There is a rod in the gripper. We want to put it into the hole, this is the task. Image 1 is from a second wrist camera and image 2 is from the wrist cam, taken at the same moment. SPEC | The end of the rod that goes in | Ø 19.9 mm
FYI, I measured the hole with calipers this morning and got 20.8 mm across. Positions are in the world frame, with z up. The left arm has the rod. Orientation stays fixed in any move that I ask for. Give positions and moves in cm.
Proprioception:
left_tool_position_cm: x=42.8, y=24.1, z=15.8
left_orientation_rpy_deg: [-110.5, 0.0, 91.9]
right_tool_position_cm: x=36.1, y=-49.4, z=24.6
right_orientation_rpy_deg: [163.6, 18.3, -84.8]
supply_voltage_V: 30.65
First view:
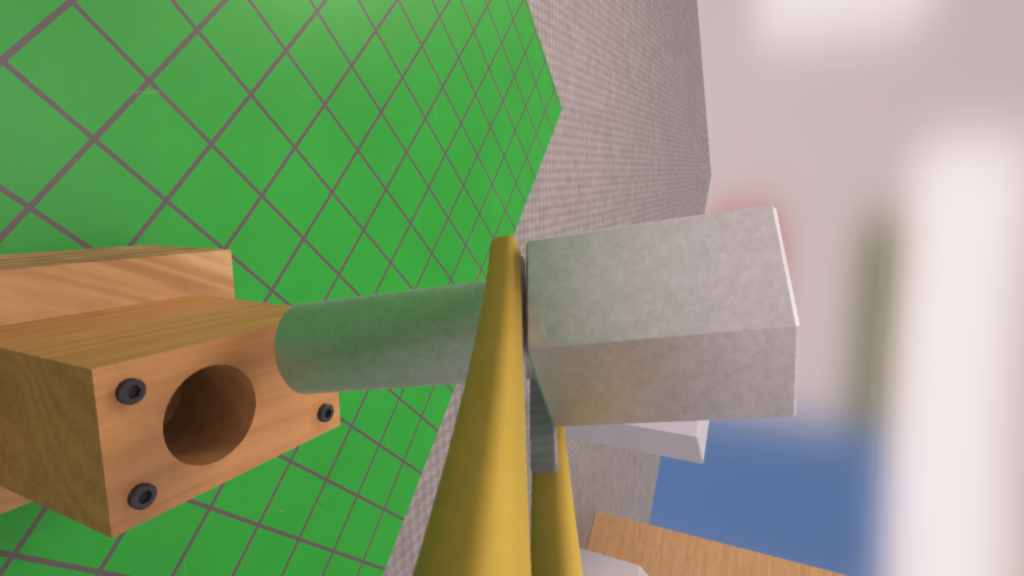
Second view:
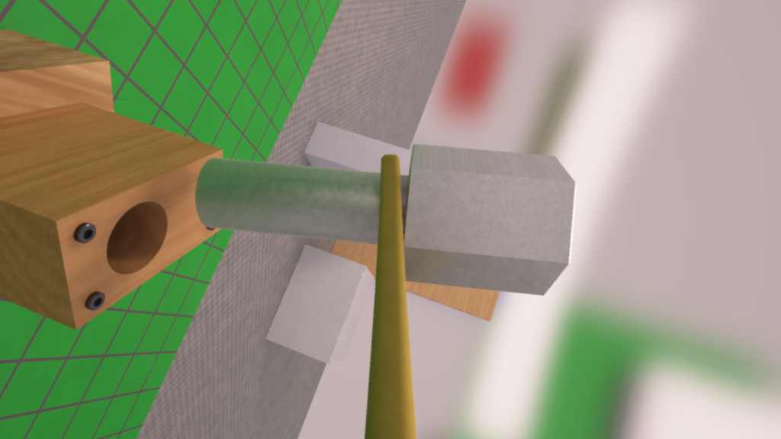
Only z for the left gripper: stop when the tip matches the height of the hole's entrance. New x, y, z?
x=42.8, y=24.1, z=14.6

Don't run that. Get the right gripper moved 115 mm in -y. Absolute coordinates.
x=36.1, y=-60.9, z=24.6
